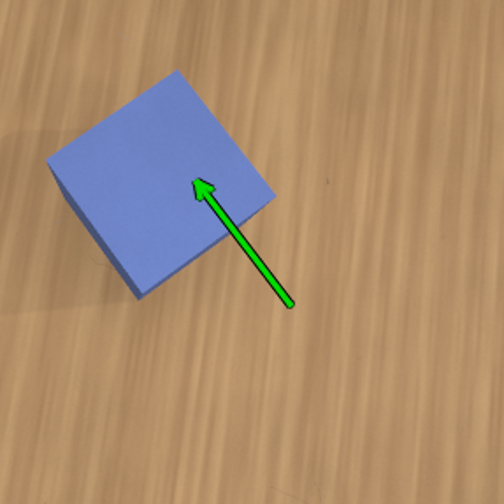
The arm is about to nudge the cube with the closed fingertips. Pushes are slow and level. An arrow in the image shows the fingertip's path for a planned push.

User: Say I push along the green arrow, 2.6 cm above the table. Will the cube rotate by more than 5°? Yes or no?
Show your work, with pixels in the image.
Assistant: The push goes from [290, 304] to [197, 182].
In the image, it goes mostly up.
The center of mass is at [155, 197].
The push's line passes right of the center of mass.
Pushing up, right of the center of mass, turns it counterclockwise.
Answer: Yes
